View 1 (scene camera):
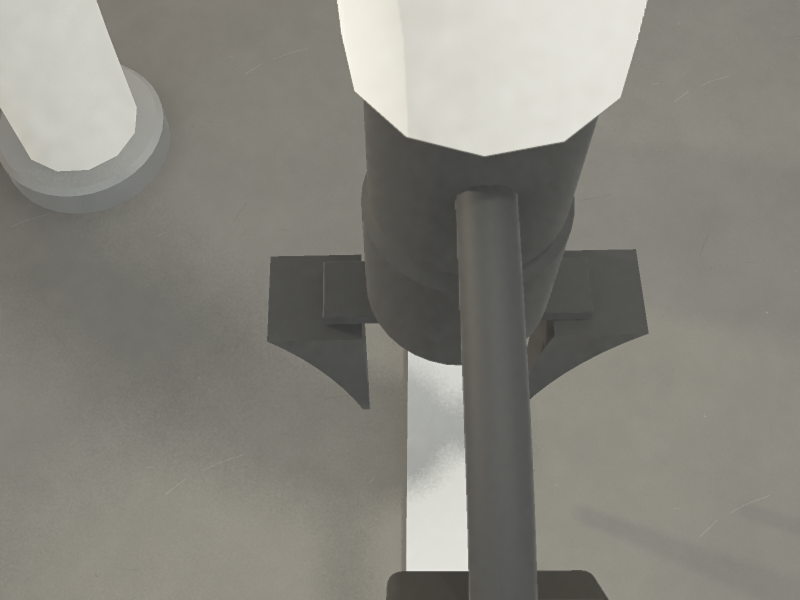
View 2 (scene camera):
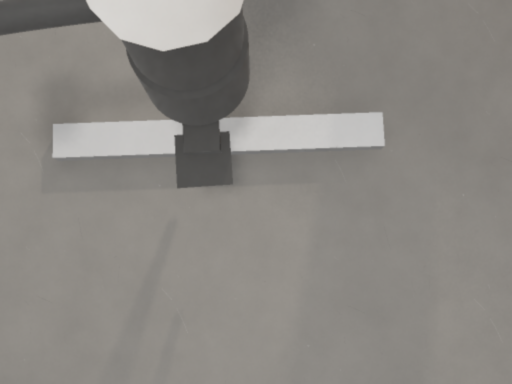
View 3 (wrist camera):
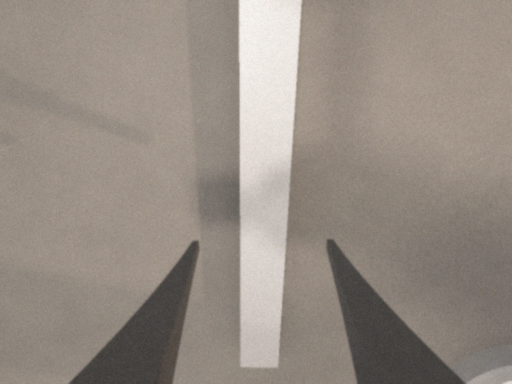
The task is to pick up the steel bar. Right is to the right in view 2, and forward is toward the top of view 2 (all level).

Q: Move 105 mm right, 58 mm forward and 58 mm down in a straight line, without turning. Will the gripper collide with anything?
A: Yes
